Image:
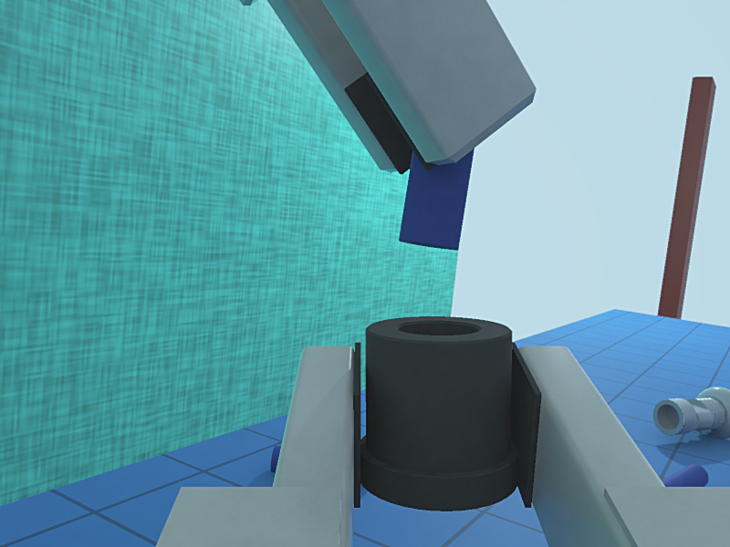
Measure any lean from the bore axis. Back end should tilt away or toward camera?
toward
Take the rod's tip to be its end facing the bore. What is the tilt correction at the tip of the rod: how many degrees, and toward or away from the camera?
6° away from the camera
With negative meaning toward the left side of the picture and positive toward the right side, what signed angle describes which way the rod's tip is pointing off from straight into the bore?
-9°
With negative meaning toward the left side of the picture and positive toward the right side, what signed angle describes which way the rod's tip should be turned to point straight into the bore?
+9°
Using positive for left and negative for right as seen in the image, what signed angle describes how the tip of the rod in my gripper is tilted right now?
9°
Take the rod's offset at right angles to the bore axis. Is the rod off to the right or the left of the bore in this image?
The left
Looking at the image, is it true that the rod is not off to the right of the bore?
Yes
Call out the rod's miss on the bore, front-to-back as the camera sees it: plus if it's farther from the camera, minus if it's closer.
+12.4 mm
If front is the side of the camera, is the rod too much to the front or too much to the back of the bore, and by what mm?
Too much to the back, 12.4 mm.
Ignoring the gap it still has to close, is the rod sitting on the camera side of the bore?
No
